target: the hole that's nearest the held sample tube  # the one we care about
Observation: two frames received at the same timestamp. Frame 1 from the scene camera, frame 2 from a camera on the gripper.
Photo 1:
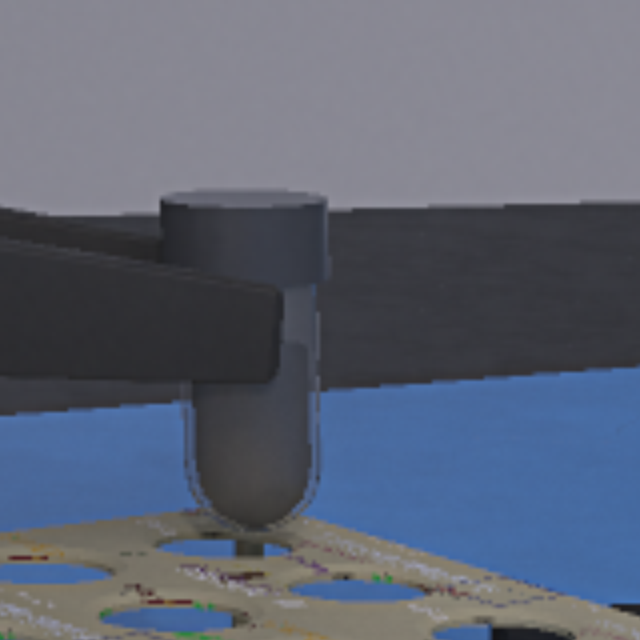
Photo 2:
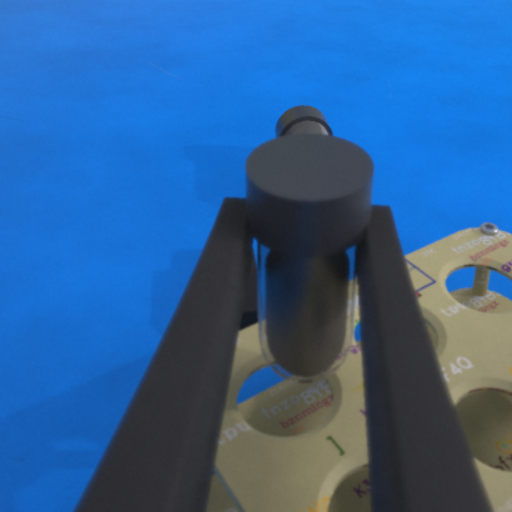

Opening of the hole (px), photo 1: (224, 540)
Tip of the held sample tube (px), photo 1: (256, 529)
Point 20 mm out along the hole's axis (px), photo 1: (227, 421)
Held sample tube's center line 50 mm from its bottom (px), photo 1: (245, 226)
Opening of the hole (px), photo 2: (285, 391)
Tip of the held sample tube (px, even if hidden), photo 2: (305, 366)
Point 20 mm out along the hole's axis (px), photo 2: (287, 320)
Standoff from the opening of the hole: 2.9 mm
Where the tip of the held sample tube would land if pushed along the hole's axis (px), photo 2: (304, 375)
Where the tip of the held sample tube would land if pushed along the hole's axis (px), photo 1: (255, 546)
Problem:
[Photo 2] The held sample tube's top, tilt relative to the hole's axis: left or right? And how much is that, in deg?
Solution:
Left, 1°
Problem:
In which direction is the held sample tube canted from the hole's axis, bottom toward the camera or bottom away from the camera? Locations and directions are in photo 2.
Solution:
Away
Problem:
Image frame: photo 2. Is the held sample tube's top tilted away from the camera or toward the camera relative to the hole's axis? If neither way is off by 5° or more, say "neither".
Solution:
neither
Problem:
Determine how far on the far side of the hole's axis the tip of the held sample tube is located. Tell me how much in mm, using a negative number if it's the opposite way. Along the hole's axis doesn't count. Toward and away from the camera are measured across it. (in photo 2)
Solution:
4.8
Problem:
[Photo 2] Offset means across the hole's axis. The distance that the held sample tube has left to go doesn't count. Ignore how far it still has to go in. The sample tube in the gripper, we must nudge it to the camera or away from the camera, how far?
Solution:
To the camera, 4.8 mm.
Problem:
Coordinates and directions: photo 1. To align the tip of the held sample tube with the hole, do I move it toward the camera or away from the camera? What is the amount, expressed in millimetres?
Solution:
Away, 4.2 mm
